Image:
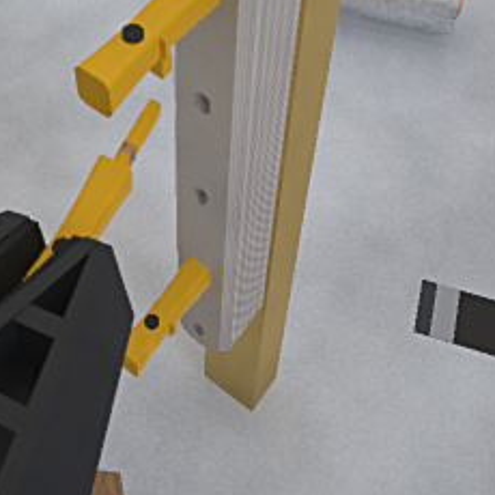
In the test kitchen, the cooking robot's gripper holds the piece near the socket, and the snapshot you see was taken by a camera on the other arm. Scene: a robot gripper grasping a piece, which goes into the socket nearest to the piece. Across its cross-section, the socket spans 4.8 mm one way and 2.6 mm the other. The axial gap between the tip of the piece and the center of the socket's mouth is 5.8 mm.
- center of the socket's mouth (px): (202, 103)
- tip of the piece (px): (154, 108)
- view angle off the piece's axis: 59°
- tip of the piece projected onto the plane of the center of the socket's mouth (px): (179, 81)
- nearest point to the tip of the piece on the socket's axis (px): (177, 130)
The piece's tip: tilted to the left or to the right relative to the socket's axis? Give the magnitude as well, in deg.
left, 10°
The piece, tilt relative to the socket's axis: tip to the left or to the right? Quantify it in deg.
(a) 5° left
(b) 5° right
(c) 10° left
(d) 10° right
c
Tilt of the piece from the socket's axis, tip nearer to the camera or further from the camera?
further
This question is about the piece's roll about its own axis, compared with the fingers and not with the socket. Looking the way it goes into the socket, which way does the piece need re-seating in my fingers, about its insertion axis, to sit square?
Counterclockwise
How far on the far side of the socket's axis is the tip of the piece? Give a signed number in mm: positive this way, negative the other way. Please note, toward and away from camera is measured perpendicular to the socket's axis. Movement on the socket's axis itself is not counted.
-0.3
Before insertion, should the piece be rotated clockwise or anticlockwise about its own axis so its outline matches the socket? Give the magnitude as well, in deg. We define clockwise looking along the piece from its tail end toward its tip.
Hard to tell from this view: probably between 20° clockwise and 14° anticlockwise. I'd look again from closer, or from another side.
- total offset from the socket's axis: 4.5 mm
